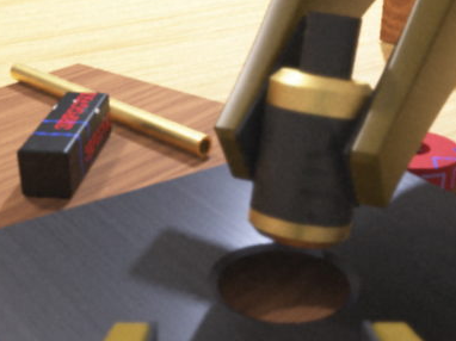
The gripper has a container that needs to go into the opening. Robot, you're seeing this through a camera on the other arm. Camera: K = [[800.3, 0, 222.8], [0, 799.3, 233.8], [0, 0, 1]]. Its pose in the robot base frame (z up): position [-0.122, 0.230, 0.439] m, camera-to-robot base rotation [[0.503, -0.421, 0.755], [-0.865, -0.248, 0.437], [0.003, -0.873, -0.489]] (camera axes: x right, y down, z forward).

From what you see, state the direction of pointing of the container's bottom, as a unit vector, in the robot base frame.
[-0.28, 0.00, -0.96]
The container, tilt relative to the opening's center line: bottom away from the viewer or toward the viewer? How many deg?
Toward, 15 deg
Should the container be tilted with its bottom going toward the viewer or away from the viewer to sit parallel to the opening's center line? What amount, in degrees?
Away, 15 deg
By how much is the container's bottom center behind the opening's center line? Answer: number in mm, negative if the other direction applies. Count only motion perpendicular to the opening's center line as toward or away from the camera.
4.1
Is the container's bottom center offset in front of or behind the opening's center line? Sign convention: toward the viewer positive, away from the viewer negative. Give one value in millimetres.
-4.1
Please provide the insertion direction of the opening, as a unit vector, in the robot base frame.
[0.00, 0.00, -1.00]
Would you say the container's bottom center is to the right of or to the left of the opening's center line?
Right
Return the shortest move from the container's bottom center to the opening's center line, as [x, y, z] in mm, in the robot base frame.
[-4.7, 0.3, 0.0]
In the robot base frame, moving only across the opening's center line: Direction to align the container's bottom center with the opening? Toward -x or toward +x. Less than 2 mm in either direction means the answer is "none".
-x
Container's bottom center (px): [296, 235]
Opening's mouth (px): [283, 280]
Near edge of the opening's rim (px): [281, 318]
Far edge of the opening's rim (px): [285, 246]
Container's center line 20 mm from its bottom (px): [313, 142]
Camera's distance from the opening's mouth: 17.2 cm
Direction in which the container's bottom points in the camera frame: [-0.15, 0.95, 0.26]
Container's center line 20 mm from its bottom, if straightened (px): [301, 148]
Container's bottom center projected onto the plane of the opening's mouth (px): [294, 270]
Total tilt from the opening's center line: 16 deg
